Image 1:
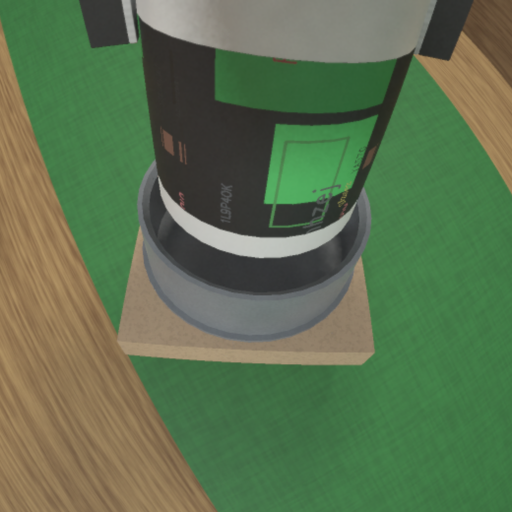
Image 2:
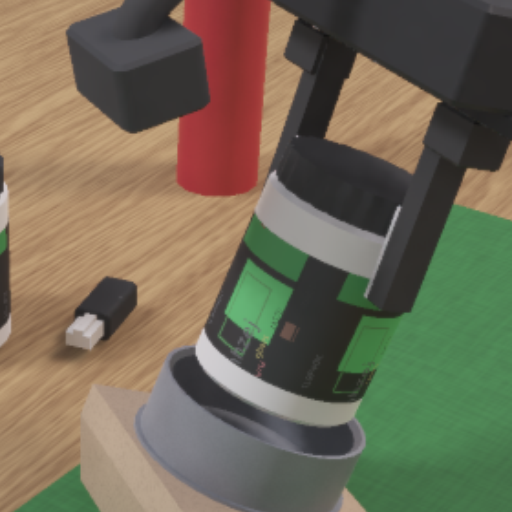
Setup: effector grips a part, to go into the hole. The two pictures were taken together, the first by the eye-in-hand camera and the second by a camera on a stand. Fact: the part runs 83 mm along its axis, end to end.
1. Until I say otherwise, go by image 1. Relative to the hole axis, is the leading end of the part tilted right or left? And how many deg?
0°
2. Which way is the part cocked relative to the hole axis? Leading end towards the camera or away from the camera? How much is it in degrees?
0°
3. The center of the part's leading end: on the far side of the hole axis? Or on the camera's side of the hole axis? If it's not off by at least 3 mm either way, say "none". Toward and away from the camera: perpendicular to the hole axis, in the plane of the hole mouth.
none
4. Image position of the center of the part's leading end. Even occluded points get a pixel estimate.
(258, 179)
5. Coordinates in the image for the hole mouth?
(256, 193)
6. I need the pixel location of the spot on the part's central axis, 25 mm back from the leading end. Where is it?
(266, 113)
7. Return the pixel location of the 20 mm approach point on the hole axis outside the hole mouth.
(262, 146)
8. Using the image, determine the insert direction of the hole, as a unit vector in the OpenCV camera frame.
[-0.03, 0.53, 0.85]
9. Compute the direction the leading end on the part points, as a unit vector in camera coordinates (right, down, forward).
[-0.03, 0.53, 0.85]
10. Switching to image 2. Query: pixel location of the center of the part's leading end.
(272, 383)
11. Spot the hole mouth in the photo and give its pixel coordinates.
(265, 399)
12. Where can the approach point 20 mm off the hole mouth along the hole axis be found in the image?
(287, 350)
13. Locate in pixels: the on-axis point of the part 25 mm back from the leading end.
(300, 322)
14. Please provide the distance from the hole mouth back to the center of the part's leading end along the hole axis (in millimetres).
6
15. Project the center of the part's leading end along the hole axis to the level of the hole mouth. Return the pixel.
(265, 399)
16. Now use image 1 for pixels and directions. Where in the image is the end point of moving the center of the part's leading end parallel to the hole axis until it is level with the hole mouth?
(256, 193)
